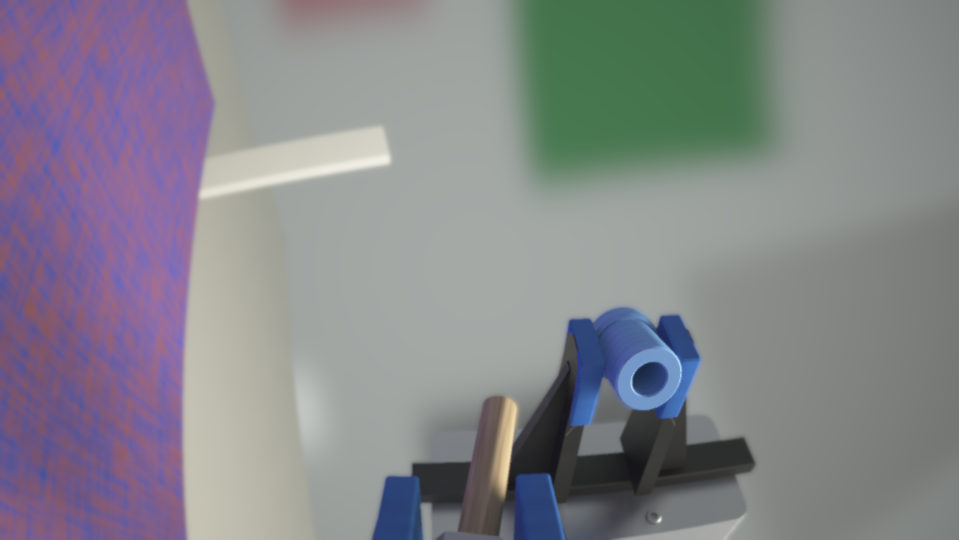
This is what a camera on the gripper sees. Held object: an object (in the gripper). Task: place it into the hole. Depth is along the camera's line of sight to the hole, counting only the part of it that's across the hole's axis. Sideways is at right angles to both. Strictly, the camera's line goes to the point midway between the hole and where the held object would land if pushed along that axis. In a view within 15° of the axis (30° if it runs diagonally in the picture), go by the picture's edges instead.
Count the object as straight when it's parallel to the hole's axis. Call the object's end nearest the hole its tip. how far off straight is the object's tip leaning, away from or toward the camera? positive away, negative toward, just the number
-12°
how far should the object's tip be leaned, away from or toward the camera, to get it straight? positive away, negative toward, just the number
+12°
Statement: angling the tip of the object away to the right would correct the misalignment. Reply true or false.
false
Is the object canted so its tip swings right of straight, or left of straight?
Right
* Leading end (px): [499, 407]
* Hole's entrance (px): [649, 379]
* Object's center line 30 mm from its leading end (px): [479, 528]
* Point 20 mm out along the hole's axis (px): [684, 424]
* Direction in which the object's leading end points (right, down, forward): [0.15, -0.53, 0.83]
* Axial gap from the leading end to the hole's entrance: 1.7 mm
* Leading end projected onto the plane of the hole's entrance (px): [498, 403]
